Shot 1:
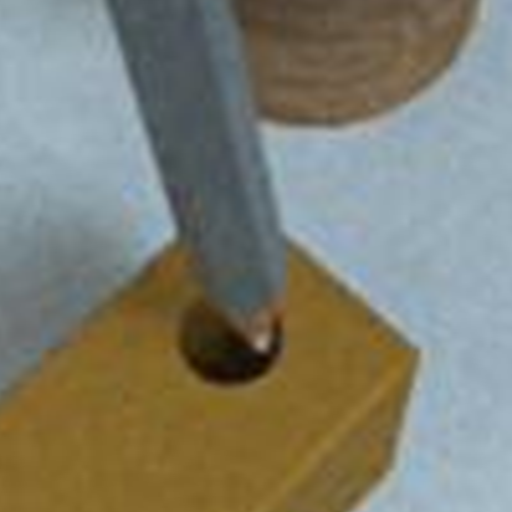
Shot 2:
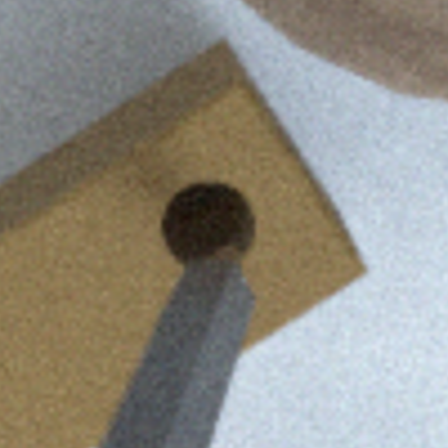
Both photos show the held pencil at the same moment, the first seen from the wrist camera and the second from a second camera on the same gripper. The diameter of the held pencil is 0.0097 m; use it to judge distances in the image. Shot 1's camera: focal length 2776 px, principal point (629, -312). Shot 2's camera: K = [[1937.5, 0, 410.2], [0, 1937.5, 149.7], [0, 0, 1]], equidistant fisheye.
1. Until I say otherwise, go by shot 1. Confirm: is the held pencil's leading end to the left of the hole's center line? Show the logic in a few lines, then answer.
Leading end at (261, 345), hole at (230, 336)
Gap along the axis ≈ 1.4 mm
Pushed straight in, it lands at (260, 351)
Its miss has a component of 31.0 px to the right
Scale that way ≈ 9.55 px/mm
Offset = 31.0 / 9.55 = 3.2 mm
So: no
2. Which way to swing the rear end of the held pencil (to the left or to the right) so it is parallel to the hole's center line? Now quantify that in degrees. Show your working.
Leading end at (261, 345)
50 mm back along its center line: (206, 142)
If it were straight, that would be at (297, 112)
The difference has a component of 85.7 px to the left
At about 11.13 px/mm, that's 85.7 / 11.13 = 7.7 mm
Its rear end leans asin(7.7 / 50) = 9° that way, so its leading end points to the right
So: right, 9 deg
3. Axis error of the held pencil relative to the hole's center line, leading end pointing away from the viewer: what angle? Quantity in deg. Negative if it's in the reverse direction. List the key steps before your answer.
Leading end at (261, 345)
50 mm back along its center line: (206, 142)
If it were straight, that would be at (297, 112)
The difference has a component of 37.5 px toward the viewer
At about 9.84 px/mm, that's 37.5 / 9.84 = 3.8 mm
Its rear end leans asin(3.8 / 50) = 4° that way, so its leading end points away from the viewer
So: 4
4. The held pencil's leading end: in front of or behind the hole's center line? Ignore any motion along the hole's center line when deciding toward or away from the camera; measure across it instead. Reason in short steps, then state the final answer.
Shot 1: leading end at (261, 345), hole at (230, 336)
Shot 2: leading end at (231, 248), hole at (208, 227)
Let g be the gap along the axis, d the offset away from shot 1's camera, and s the offset to the right in shot 1
s ≈ 3.2 mm
In shot 1 it looks -0.6 mm out along the axis: 0.42 g + 0.91 d - 0.01 s = -0.6
In shot 2 it looks 3.0 mm out along the axis: 0.25 g - 0.82 d + 0.52 s = 3.0
Solving: g = 1.3 mm, d = -1.2 mm
So: in front
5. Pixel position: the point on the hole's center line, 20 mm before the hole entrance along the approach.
(242, 251)
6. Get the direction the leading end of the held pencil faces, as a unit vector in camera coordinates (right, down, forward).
[-0.01, 0.56, 0.83]
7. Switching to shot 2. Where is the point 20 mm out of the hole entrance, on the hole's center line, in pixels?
(218, 272)
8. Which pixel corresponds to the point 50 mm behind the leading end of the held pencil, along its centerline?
(174, 394)
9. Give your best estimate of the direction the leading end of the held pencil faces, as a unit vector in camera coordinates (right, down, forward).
[0.02, -0.22, 0.97]
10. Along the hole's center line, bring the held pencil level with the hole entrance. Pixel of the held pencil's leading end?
(230, 245)
